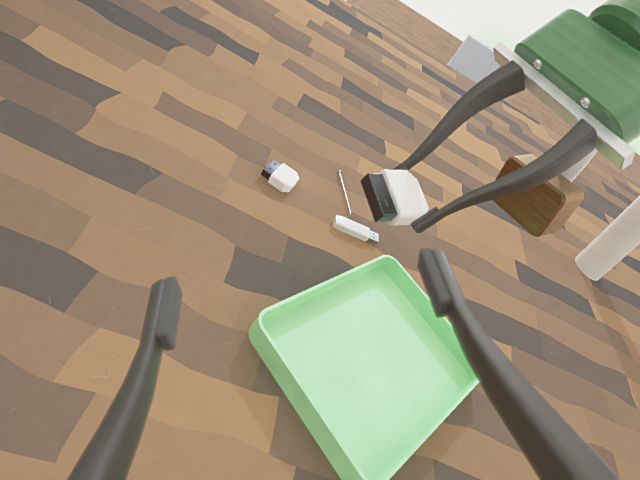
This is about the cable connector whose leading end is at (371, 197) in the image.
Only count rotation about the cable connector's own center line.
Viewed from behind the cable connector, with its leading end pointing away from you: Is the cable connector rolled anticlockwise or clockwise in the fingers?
Anticlockwise
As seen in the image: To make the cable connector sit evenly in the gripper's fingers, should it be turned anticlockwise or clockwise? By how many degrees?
16° anticlockwise
